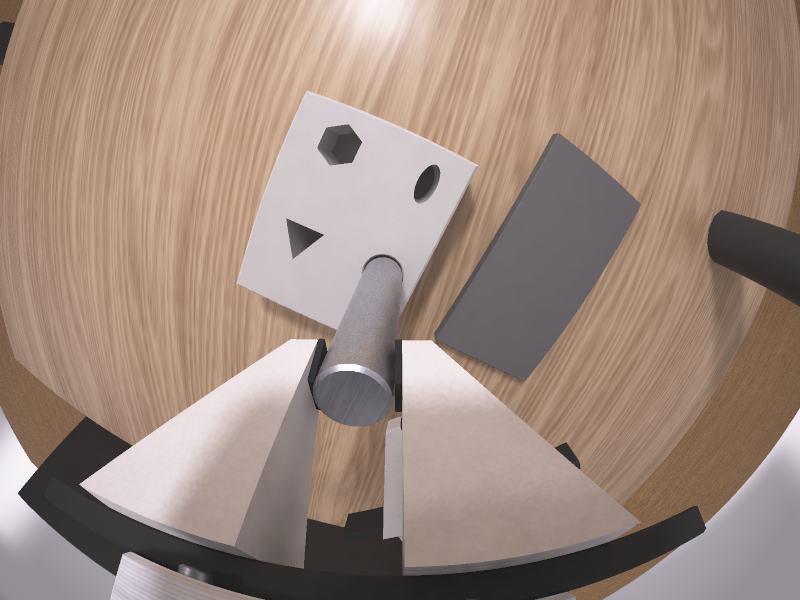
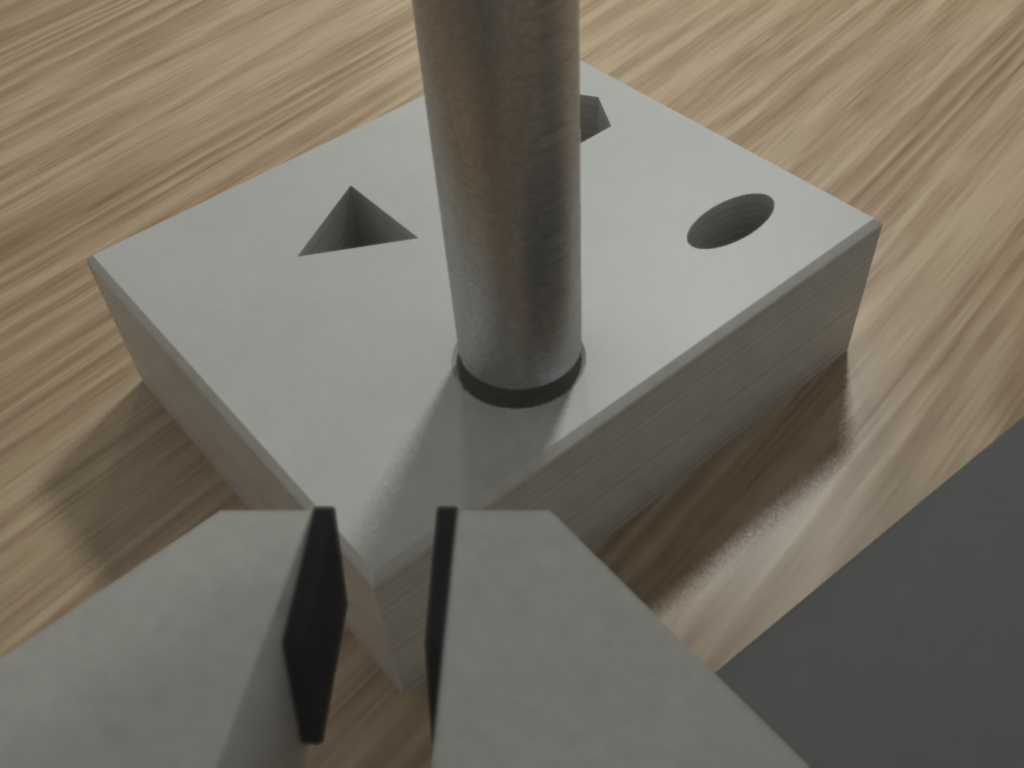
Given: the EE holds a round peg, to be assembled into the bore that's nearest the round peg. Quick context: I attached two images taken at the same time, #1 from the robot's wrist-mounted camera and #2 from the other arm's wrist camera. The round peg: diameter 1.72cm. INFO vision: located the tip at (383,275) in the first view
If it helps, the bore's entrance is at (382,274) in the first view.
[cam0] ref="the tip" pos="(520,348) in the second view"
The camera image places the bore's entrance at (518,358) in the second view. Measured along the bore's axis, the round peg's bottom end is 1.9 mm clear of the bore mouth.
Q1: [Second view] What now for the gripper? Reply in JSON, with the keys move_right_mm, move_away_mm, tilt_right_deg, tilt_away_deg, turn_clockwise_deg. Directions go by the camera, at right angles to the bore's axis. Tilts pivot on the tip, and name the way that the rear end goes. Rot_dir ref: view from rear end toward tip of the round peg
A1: {"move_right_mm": -0.3, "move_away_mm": 0.0, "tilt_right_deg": 0, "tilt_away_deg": 0, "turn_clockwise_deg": 0}
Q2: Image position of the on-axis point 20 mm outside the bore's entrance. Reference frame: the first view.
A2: (379,289)
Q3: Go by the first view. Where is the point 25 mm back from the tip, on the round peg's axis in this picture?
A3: (377,295)
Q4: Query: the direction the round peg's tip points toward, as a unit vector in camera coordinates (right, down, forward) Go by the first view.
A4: [0.03, -0.37, 0.93]
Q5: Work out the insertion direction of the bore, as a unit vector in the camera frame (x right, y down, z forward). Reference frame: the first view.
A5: [0.02, -0.37, 0.93]
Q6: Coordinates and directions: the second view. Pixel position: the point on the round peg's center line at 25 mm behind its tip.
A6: (510,205)
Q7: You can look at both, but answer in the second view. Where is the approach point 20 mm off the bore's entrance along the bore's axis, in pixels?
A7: (511,249)
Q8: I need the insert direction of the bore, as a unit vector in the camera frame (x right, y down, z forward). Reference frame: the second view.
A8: [0.05, 0.68, 0.74]
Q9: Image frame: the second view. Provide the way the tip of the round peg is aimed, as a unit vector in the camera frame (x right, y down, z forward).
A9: [0.06, 0.68, 0.73]
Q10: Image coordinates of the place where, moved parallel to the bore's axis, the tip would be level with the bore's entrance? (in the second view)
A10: (520,358)
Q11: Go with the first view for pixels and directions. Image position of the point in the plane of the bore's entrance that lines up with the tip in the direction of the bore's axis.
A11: (383,274)
